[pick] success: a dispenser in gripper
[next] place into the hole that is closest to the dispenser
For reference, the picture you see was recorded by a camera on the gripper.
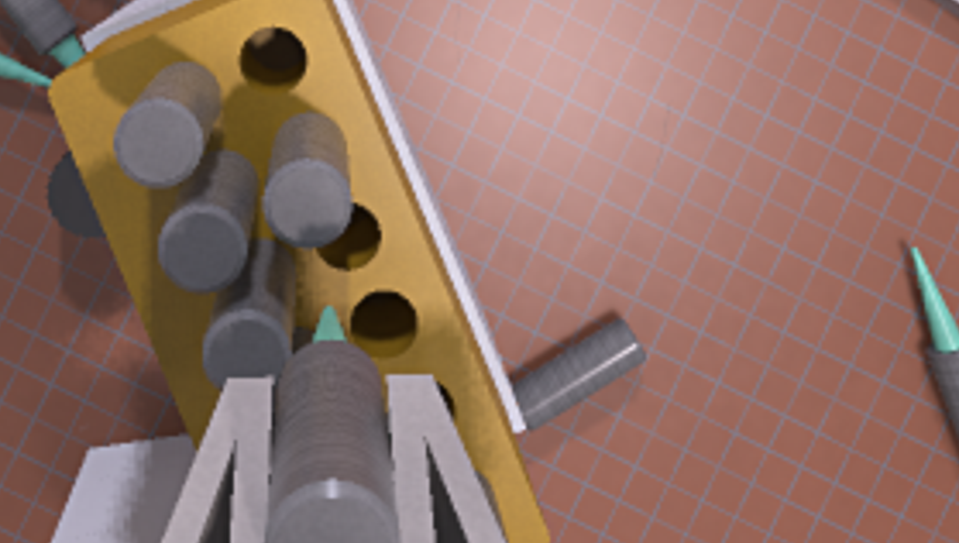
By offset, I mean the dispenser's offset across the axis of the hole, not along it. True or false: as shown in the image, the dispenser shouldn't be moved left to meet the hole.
True

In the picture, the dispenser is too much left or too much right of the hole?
Too much left
